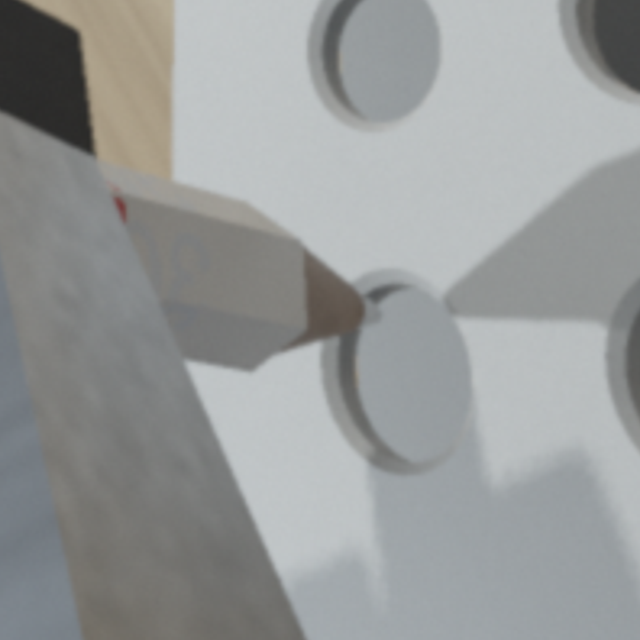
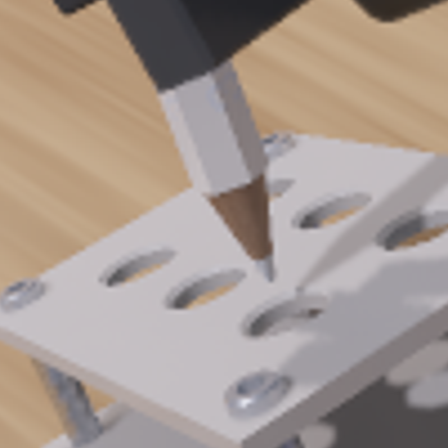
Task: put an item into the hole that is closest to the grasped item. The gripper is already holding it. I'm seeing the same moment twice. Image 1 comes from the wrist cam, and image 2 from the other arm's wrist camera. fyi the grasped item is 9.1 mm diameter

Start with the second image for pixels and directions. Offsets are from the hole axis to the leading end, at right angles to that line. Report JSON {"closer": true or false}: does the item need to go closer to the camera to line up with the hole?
{"closer": true}

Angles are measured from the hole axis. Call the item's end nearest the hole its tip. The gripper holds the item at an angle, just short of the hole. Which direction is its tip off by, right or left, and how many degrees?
Left, 3 degrees
